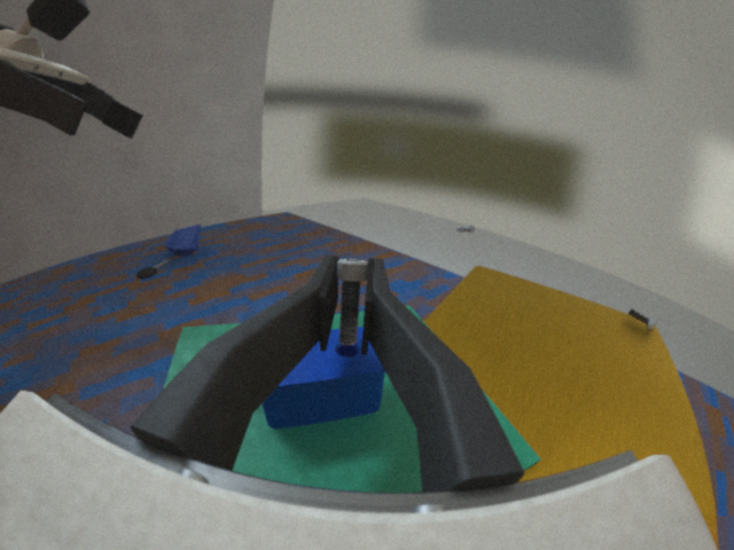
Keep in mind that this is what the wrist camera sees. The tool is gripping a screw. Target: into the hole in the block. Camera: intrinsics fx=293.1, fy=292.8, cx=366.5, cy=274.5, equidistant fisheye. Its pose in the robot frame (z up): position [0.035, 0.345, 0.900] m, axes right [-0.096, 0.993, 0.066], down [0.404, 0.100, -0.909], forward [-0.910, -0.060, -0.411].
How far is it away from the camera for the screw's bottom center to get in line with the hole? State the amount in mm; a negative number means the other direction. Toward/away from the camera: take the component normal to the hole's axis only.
1

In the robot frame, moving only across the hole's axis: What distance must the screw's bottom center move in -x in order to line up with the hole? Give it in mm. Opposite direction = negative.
1

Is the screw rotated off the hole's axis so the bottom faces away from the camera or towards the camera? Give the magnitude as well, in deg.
towards, 16°

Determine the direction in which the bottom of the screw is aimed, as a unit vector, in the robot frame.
[0.28, 0.02, -0.96]

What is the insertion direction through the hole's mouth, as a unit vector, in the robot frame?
[0.00, 0.00, -1.00]

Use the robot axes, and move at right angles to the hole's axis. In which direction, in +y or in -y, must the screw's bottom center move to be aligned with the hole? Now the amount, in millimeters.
0 mm

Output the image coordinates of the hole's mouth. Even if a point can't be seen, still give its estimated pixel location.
(347, 349)

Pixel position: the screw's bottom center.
(347, 341)

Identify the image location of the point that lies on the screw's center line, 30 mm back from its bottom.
(352, 271)

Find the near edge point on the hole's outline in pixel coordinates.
(347, 355)

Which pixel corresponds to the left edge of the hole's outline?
(337, 348)

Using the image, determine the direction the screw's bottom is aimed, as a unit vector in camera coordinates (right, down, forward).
[-0.07, 0.99, 0.14]

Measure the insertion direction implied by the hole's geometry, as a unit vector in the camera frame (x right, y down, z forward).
[-0.07, 0.91, 0.41]

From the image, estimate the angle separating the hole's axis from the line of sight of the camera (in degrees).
51°

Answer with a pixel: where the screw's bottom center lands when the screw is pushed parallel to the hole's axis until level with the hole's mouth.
(347, 350)

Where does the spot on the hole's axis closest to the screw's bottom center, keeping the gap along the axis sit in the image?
(347, 340)
